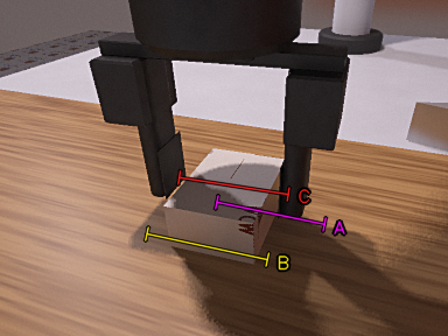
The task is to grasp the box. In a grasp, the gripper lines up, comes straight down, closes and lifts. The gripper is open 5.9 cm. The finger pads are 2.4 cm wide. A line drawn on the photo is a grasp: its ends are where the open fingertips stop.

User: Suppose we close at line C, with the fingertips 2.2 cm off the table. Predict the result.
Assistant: It's held firmly, and lifts cleanly.
